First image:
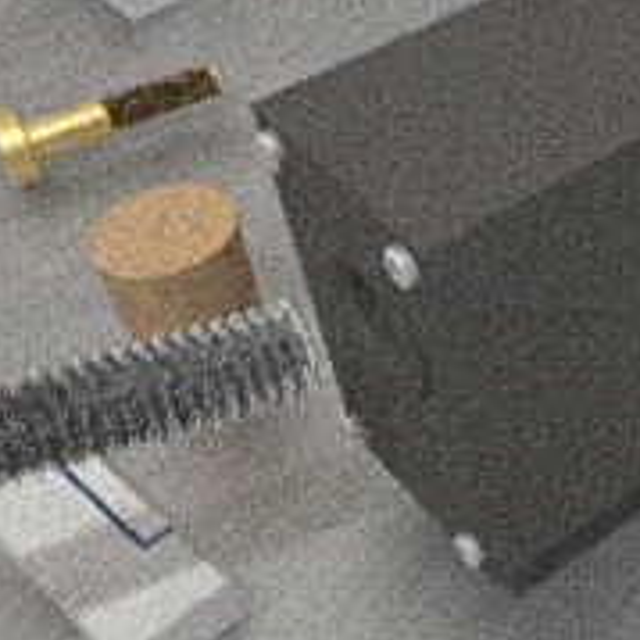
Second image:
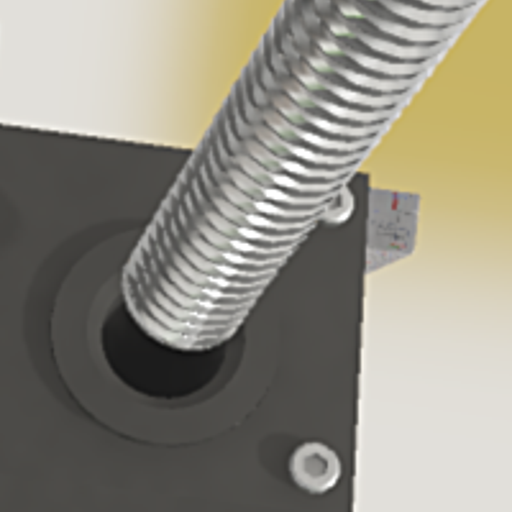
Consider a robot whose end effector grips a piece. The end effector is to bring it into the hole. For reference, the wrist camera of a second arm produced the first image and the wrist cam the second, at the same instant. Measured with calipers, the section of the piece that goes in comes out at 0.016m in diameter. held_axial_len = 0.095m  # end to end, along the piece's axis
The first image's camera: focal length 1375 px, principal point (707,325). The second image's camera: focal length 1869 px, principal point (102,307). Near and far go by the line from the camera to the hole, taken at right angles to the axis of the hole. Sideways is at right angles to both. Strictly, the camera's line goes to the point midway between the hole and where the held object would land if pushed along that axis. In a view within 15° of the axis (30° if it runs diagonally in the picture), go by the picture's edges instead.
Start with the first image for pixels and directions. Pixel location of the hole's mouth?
(367,318)
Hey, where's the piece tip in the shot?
(301,348)
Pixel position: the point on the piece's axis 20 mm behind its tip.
(164,388)
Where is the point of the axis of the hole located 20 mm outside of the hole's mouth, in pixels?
(250,383)
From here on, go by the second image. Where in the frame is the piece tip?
(181,294)
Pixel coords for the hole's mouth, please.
(166,332)
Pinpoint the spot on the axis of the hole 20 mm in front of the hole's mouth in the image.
(189,274)
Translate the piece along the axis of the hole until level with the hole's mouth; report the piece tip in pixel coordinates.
(169,326)
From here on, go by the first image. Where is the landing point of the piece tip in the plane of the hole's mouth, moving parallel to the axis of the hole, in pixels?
(364,314)
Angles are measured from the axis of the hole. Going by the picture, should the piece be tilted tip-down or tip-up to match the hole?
tip-up
